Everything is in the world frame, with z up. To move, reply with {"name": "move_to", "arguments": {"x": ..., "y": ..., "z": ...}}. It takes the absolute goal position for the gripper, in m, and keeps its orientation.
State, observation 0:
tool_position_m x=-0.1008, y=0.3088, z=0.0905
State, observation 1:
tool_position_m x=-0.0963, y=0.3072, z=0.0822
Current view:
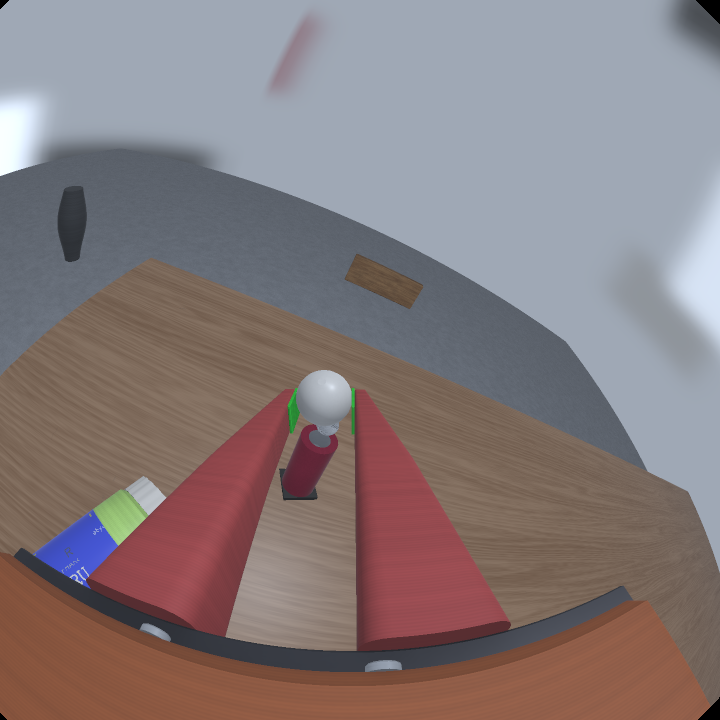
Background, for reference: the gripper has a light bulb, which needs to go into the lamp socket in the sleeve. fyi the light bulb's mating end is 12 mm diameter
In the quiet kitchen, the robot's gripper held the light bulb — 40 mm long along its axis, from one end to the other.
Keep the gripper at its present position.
{"name": "move_to", "arguments": {"x": -0.0963, "y": 0.3072, "z": 0.0822}}

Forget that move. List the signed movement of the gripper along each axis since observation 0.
x=0.0045, y=-0.0016, z=-0.0083
